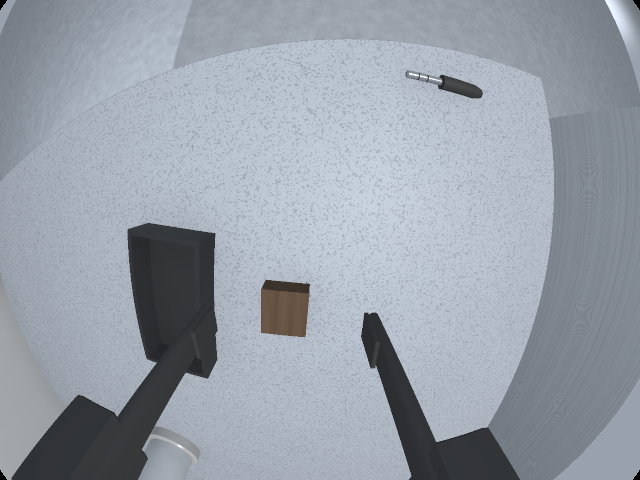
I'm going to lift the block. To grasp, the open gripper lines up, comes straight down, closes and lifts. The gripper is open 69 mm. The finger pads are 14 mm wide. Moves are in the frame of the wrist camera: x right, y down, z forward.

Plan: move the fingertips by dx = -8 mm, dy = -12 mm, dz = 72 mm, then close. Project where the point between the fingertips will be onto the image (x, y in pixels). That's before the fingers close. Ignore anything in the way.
(288, 275)

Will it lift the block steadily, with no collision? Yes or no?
No

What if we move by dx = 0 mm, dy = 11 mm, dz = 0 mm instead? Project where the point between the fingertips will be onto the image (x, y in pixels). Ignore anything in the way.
(288, 346)

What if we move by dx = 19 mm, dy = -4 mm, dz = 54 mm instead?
(326, 292)

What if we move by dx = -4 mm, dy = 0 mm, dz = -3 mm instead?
(278, 325)

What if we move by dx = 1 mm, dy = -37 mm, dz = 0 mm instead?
(289, 241)
